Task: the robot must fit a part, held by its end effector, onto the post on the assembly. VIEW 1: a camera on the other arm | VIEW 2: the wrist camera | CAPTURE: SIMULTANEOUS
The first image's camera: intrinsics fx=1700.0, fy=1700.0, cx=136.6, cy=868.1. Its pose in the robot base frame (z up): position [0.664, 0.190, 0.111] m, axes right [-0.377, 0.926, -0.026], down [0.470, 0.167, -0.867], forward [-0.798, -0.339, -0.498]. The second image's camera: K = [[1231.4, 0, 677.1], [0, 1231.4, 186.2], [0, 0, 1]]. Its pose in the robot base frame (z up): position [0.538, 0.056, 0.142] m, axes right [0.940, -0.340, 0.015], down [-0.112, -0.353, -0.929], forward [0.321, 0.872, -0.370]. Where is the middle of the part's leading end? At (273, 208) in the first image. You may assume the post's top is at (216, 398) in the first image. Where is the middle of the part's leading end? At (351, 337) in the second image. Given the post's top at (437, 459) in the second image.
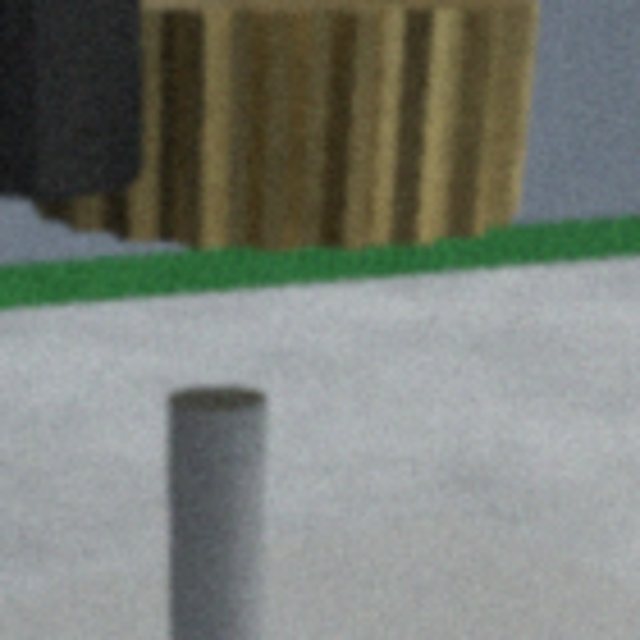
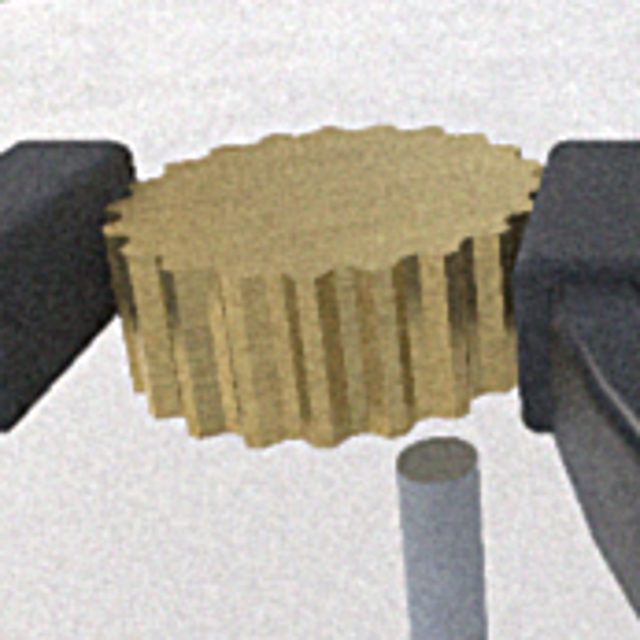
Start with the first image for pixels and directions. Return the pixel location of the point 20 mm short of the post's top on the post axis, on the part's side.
(216, 91)
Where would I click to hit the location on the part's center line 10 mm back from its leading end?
(278, 51)
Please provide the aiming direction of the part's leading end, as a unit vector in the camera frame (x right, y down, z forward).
[0.00, 0.87, 0.49]
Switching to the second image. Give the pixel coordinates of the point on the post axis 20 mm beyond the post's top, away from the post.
(423, 249)
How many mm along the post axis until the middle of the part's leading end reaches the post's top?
11.9 mm
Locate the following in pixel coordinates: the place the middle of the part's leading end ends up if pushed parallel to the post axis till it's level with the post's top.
(362, 459)
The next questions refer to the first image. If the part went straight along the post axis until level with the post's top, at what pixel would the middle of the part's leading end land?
(270, 379)
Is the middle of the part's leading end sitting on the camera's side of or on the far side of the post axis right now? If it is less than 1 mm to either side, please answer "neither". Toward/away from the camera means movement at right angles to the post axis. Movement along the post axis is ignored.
far side
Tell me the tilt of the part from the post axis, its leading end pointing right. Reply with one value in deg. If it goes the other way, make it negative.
-1
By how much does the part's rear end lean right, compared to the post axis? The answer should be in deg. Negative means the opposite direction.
1
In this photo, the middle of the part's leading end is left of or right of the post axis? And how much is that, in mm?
right, 3.9 mm
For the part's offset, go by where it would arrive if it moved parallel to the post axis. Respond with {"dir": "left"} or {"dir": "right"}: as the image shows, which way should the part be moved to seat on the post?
{"dir": "left"}
